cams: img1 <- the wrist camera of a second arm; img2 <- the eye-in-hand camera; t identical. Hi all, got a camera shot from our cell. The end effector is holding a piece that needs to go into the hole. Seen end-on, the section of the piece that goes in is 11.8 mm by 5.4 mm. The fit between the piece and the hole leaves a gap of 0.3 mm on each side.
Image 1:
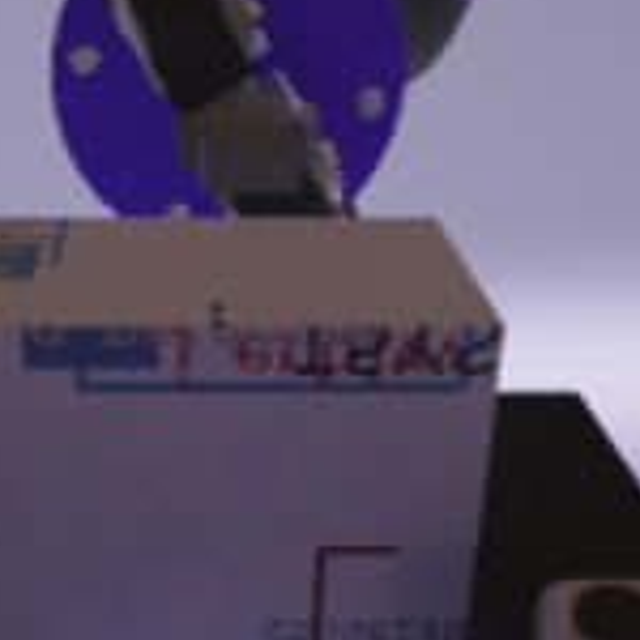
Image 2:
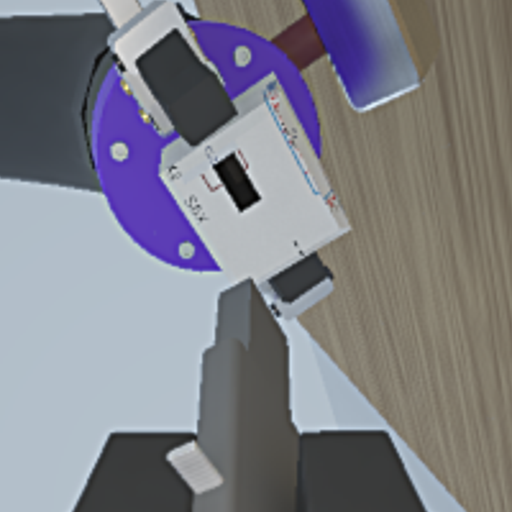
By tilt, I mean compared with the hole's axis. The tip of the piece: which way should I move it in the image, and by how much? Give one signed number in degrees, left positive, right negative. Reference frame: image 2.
4°
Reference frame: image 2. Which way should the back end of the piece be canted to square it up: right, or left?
It should be canted right.
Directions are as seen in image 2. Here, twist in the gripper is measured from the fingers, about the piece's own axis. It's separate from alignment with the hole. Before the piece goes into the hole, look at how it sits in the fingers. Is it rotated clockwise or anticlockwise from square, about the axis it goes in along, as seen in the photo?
It's rotated anticlockwise from square.
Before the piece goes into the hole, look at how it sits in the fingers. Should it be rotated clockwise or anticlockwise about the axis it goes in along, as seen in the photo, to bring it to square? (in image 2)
It should be rotated clockwise.
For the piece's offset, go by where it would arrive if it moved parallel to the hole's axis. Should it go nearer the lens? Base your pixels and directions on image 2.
No
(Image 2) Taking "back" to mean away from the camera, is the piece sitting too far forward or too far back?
too far forward
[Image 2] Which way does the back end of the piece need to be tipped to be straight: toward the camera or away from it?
The back end needs to be tipped toward the camera.
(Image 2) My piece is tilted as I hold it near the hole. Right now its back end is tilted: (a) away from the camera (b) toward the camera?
a
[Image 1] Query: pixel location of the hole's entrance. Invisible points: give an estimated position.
(265, 441)
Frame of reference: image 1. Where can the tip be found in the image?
(253, 171)
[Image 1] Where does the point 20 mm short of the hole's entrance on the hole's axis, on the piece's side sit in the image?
(250, 341)
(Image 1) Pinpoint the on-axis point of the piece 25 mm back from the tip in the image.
(240, 142)
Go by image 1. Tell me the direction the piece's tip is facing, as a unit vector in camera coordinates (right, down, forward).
[0.01, 0.41, -0.91]
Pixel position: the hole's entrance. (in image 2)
(237, 183)
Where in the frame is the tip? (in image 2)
(254, 314)
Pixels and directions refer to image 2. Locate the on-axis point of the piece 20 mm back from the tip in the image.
(252, 392)
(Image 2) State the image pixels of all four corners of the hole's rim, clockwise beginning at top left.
(211, 166), (233, 150), (262, 199), (240, 213)
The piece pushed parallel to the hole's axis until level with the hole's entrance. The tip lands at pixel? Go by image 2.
(236, 166)
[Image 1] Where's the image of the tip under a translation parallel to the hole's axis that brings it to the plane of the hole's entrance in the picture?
(309, 420)
